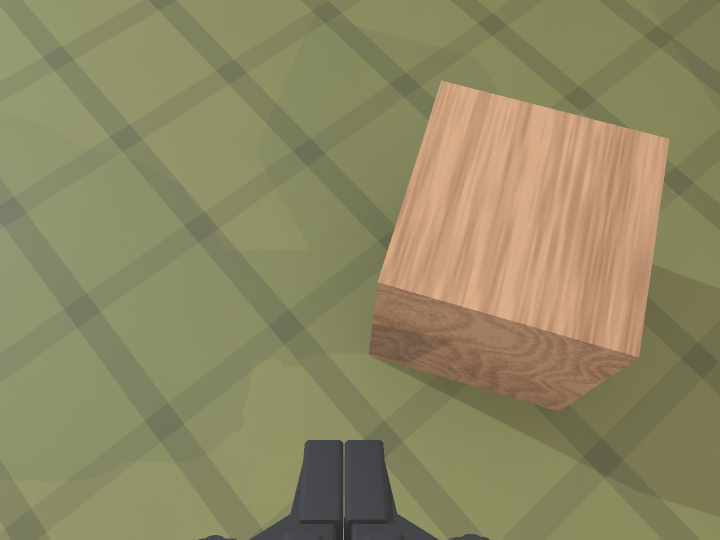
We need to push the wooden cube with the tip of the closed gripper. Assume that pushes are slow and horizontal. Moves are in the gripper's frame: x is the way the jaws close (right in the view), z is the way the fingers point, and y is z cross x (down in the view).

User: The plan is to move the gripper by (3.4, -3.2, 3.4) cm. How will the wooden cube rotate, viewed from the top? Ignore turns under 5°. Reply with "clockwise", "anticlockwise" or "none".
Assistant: none

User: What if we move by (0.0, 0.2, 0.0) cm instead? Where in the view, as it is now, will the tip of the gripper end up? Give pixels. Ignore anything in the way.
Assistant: (343, 479)

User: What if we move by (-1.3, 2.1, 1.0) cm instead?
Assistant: (291, 516)

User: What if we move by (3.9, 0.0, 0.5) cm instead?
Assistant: (518, 455)

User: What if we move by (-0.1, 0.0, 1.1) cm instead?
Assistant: (339, 440)
